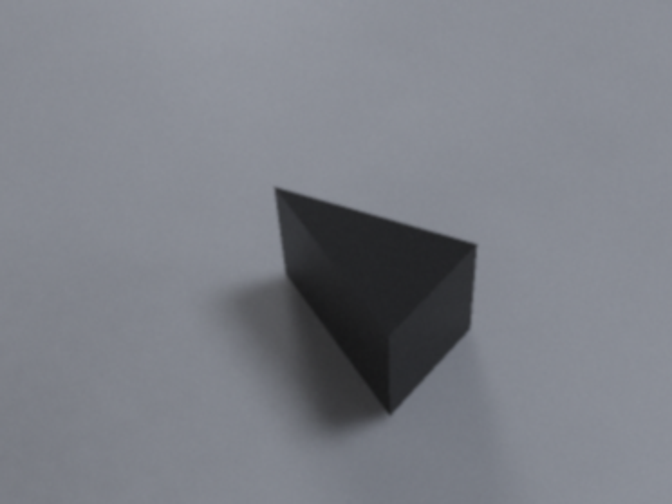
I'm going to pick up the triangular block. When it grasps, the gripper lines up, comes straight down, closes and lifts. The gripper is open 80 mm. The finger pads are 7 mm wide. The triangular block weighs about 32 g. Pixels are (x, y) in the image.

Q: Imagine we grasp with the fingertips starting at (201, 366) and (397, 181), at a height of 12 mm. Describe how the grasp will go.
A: It's held firmly, and lifts cleanly.
